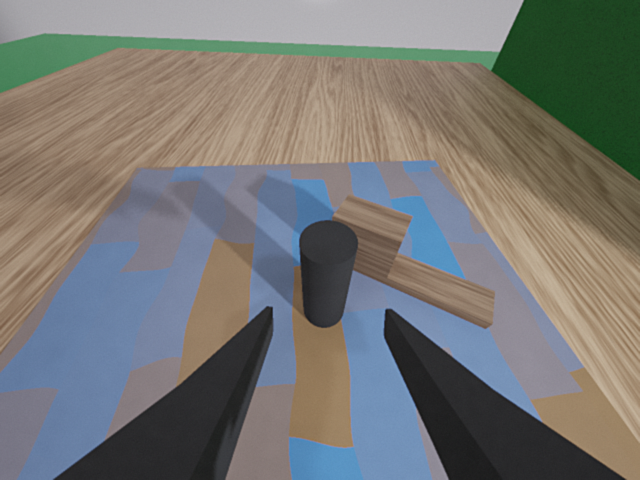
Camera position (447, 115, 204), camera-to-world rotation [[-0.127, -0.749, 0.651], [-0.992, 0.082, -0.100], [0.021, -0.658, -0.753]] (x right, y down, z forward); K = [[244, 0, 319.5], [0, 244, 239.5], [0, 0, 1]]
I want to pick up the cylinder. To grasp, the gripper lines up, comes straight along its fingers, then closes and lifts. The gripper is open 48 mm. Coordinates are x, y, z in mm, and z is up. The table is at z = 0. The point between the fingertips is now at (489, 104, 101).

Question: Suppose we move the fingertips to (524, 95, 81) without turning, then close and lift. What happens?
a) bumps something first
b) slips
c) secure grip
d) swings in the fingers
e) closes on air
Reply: b
